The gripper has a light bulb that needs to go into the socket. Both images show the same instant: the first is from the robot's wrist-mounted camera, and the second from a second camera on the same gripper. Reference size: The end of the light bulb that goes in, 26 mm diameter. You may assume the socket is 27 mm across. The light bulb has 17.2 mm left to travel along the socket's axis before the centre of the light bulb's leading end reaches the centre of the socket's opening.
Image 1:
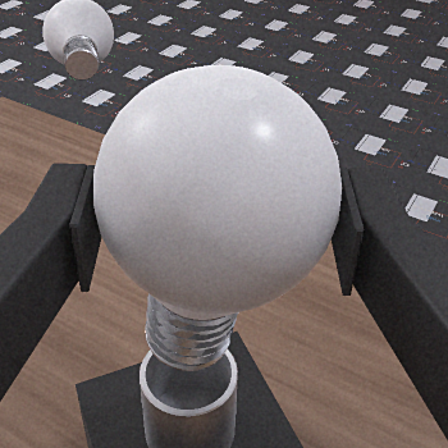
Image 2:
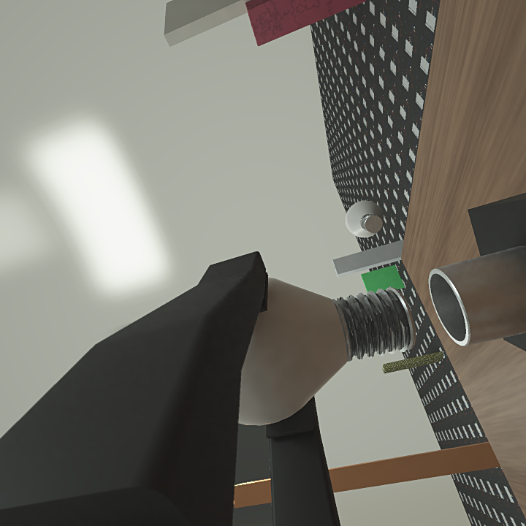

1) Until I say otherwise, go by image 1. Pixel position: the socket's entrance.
(188, 371)

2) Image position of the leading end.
(187, 334)

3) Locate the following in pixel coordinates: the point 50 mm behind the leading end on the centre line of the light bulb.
(211, 217)

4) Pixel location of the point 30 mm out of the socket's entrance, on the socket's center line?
(186, 306)

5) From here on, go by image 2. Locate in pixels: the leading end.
(401, 317)

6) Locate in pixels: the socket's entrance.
(446, 306)

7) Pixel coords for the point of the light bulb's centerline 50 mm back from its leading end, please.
(278, 341)

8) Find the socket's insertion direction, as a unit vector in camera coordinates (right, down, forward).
[0.95, -0.28, -0.17]

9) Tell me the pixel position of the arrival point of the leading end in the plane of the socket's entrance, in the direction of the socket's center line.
(446, 306)

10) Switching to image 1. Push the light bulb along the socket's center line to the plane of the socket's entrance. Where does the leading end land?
(188, 370)

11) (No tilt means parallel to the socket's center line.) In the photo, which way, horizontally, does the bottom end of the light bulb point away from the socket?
Left

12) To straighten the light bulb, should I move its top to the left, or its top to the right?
Top to the left

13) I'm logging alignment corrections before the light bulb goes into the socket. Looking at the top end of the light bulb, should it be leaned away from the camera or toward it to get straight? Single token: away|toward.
away

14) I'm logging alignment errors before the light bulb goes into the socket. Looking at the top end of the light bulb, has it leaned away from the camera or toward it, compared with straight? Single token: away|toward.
toward
